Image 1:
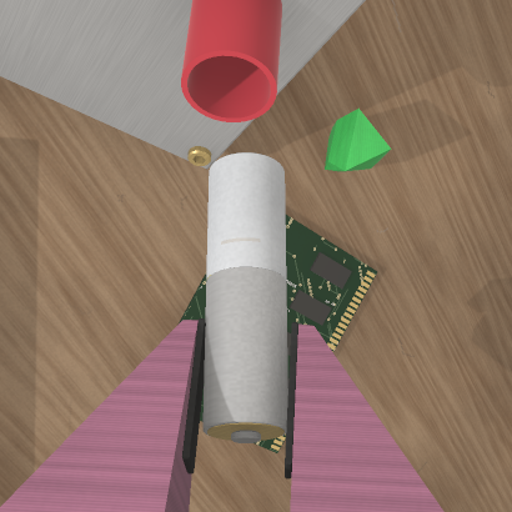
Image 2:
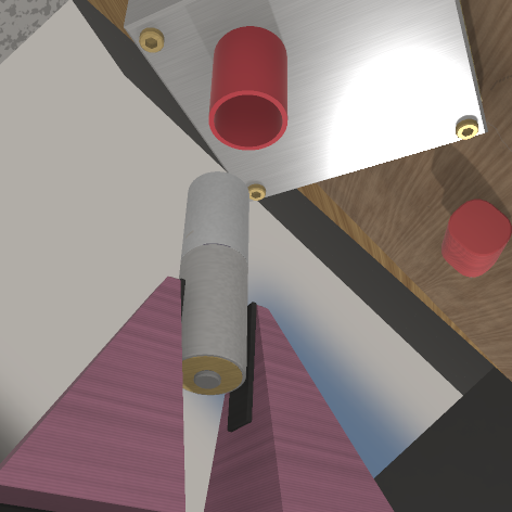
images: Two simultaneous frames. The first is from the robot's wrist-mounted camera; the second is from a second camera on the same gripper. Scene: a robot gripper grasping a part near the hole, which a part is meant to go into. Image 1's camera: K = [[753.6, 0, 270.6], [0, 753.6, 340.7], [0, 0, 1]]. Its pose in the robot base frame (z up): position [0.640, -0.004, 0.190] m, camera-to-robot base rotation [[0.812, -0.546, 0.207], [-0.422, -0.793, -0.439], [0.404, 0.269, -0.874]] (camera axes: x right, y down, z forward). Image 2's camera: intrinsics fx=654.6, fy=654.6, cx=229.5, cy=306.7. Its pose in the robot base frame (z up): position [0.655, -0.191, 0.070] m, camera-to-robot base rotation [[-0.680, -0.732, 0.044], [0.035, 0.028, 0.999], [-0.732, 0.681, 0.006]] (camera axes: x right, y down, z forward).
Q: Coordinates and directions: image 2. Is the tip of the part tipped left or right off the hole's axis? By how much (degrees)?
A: Left, 0.2°

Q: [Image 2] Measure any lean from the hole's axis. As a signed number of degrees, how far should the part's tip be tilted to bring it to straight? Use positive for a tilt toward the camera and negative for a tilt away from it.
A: +7.7°

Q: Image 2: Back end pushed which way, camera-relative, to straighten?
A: Away from the camera.

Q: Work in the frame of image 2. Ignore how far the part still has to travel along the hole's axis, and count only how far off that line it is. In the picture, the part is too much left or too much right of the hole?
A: Too much left

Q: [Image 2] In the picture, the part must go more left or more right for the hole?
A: More right

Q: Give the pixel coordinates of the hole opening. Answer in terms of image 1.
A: (229, 88)

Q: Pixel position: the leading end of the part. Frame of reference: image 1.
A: (246, 172)

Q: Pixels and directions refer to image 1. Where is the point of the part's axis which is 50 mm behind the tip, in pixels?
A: (245, 433)

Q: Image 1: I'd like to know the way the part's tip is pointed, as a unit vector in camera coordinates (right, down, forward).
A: [-0.01, -0.94, 0.34]

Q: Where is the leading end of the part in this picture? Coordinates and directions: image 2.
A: (218, 194)

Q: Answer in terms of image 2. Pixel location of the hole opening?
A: (248, 122)

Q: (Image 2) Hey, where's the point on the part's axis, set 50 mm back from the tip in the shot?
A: (207, 376)

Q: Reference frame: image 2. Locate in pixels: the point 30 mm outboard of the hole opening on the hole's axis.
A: (244, 215)

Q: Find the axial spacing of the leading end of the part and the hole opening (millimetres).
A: 24.0 mm

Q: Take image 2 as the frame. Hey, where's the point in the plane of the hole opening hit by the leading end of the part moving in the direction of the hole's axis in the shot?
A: (223, 121)

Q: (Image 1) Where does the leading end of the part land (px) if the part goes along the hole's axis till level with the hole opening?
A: (254, 78)
